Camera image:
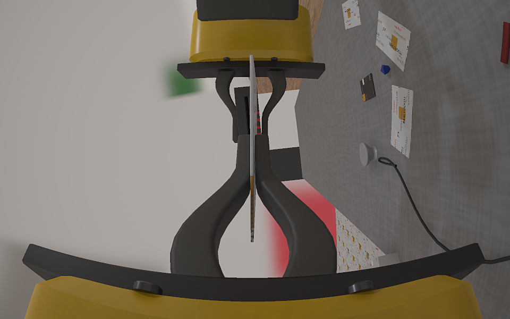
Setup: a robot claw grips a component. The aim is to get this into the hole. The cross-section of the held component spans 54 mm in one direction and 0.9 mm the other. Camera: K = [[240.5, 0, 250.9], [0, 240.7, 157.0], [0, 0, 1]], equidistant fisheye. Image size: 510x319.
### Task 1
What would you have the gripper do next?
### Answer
Swing the component's rear end 3° down in the image, pivoting on its leading end. Twist it 5° counterclockwise, as seen from its rear end. Shift the component 4 mm left and 6 mm down in the image. Then slide it straight in.
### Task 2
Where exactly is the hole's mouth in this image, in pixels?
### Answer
(250, 137)
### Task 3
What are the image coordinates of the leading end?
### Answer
(256, 130)
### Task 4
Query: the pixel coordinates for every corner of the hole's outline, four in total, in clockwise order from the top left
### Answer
(244, 97), (247, 96), (255, 175), (252, 175)
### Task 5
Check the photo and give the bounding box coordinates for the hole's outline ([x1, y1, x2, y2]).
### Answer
[244, 96, 255, 175]
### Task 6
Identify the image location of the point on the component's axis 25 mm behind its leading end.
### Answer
(255, 134)
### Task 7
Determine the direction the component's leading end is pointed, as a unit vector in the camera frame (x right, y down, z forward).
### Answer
[0.03, -0.19, 0.98]
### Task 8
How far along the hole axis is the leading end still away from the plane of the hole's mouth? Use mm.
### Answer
Hard to tell when looking along the axis: probably 0 to 17 mm. A look from the side would help.
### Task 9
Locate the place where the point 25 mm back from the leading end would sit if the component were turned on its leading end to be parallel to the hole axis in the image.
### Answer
(256, 137)
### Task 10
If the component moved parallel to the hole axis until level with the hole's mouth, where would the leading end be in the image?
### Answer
(255, 128)
